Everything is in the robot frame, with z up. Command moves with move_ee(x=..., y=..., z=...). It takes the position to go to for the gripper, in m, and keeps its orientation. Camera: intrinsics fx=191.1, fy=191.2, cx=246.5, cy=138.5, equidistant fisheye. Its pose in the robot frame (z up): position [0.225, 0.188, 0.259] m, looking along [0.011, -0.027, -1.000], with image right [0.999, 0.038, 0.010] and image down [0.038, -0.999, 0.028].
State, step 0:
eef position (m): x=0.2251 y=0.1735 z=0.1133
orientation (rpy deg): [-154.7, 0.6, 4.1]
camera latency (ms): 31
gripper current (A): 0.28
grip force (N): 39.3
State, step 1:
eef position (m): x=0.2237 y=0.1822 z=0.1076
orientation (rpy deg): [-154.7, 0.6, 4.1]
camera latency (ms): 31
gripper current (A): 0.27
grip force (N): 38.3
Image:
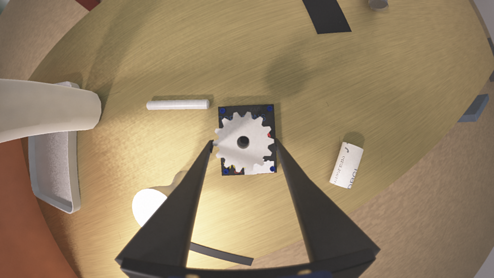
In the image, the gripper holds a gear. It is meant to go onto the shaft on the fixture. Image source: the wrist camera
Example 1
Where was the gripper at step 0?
x=0.2251 y=0.1735 z=0.1133

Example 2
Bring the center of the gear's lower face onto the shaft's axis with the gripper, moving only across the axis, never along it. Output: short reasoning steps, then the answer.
Now at x=0.2237 y=0.1822 z=0.1076
Move by x=0.0015 y=0.0013 z=0.0000
x: 0.2237 + 0.0015 = 0.2252
y: 0.1822 + 0.0013 = 0.1835
z: 0.1076 + 0.0000 = 0.1076
So: move_ee(x=0.2252, y=0.1835, z=0.1076)

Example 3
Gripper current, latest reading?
0.27 A

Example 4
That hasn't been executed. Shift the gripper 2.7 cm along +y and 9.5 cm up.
move_ee(x=0.2237, y=0.2092, z=0.2026)
